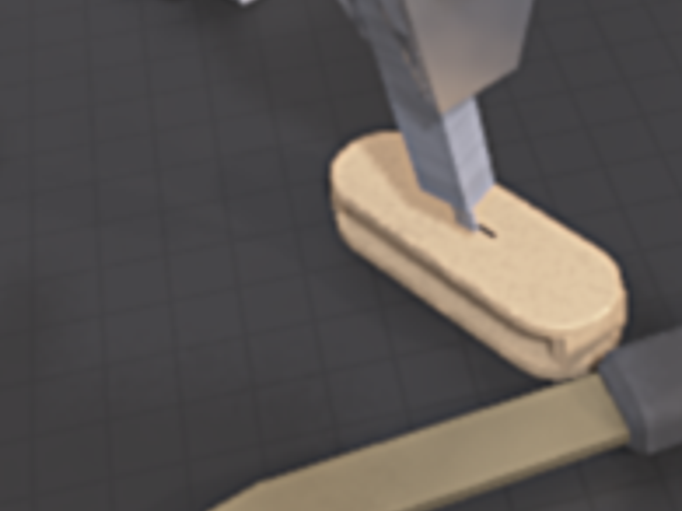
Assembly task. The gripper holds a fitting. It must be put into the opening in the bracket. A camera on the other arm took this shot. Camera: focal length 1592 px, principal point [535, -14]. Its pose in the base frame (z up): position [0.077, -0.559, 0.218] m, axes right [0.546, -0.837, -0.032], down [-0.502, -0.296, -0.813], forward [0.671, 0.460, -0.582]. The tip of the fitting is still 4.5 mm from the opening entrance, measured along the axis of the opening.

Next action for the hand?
Swing the fitting's back end 7° right and 5° away from the camera, pivoting on its tip. Twist it 7° clockwise, as seen from its back end. Move the fitting 2.9 mm right and 3.3 mm away from the camera. Then slide it straight in.
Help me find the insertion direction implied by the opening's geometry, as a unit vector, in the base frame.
[0.00, 0.00, -1.00]
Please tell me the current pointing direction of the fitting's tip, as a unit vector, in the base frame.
[0.15, -0.04, -0.99]
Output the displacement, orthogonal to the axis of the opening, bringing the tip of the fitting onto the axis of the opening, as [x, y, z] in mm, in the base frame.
[4.4, -0.2, 0.0]
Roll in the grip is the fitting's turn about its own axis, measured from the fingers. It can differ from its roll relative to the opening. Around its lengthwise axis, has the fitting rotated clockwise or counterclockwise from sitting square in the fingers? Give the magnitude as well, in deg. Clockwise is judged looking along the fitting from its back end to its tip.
Unclear from this view: probably between 14° clockwise and 30° counterclockwise. I'd look again from closer, or from another side.
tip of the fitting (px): [467, 226]
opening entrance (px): [486, 231]
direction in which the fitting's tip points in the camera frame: [0.15, 0.74, 0.66]
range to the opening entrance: 26.2 cm
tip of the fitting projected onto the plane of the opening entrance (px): [469, 247]
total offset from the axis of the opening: 4.4 mm
